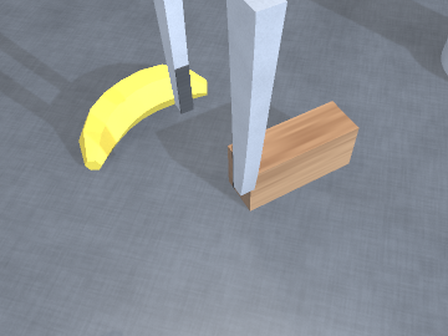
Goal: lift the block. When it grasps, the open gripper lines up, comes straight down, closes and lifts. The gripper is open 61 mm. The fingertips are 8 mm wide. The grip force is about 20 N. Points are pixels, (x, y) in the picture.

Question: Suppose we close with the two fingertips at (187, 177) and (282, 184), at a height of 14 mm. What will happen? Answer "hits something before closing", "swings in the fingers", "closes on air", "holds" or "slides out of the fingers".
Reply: hits something before closing
